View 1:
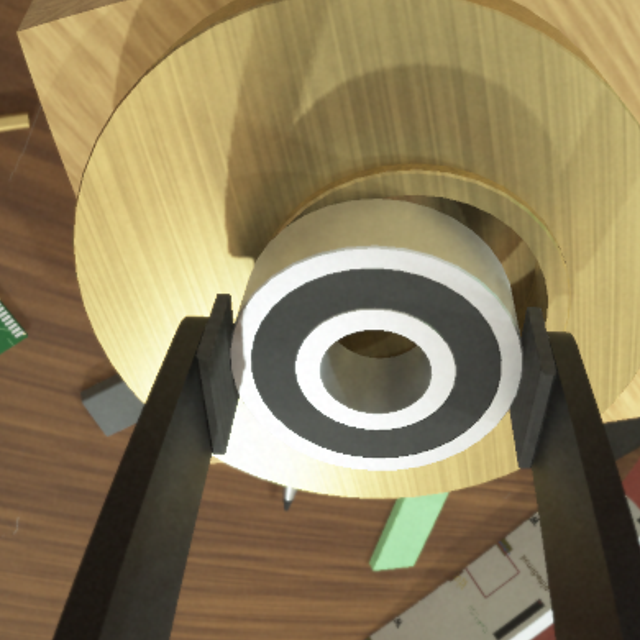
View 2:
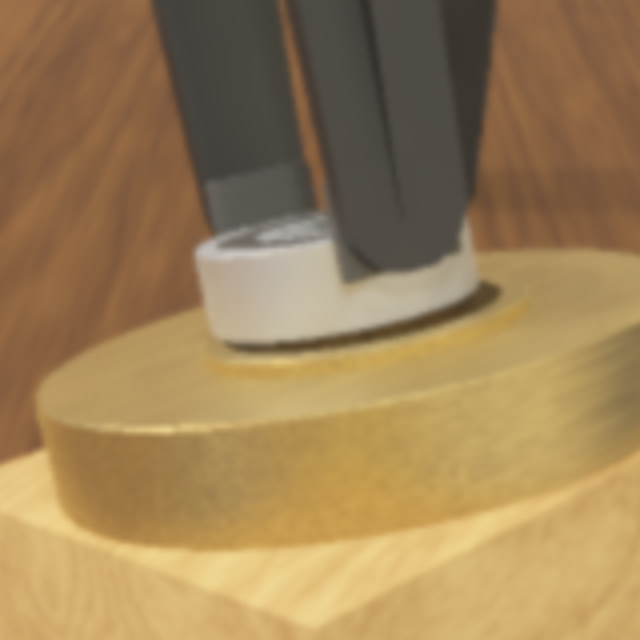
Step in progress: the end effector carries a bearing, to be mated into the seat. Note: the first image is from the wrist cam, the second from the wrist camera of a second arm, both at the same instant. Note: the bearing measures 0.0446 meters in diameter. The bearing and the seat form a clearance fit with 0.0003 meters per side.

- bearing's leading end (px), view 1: [378, 319]
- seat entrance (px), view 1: [413, 316]
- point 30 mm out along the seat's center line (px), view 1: [415, 450]
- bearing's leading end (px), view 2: [343, 305]
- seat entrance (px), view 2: [361, 314]
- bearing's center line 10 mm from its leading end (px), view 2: [332, 246]
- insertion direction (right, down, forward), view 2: [0.20, 0.98, 0.09]
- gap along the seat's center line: 1.0 mm
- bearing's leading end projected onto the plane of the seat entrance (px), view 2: [345, 311]
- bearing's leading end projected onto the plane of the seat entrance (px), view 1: [378, 315]

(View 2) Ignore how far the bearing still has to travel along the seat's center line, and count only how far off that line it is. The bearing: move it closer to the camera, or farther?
Closer

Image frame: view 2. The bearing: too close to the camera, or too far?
Too far

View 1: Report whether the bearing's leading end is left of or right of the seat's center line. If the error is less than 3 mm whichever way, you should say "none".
left
